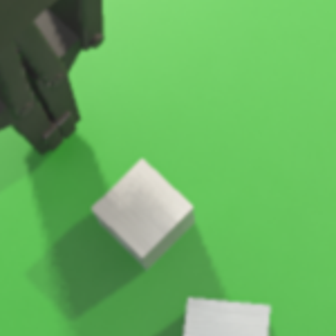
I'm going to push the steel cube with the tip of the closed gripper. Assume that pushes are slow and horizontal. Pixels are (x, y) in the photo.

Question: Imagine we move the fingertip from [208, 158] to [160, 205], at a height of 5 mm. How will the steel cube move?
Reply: It slides along with almost no turn.
